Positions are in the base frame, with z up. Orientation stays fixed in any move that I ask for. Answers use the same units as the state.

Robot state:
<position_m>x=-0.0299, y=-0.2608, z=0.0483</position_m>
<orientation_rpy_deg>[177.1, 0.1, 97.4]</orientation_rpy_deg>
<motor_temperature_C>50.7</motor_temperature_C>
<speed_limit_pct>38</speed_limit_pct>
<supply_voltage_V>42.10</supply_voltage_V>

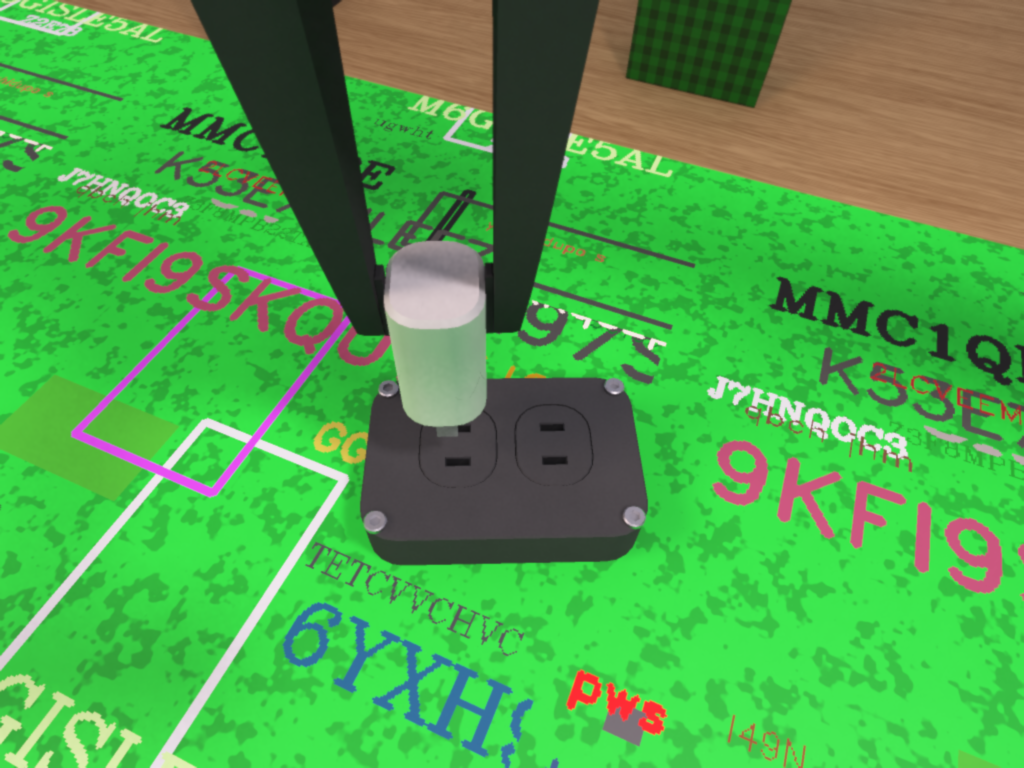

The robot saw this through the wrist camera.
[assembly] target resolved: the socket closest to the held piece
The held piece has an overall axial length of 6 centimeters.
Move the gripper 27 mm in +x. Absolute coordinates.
x=-0.0029, y=-0.2608, z=0.0483

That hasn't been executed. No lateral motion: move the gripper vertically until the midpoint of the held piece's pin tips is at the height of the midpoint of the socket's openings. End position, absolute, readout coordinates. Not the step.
x=-0.0299, y=-0.2608, z=0.0362
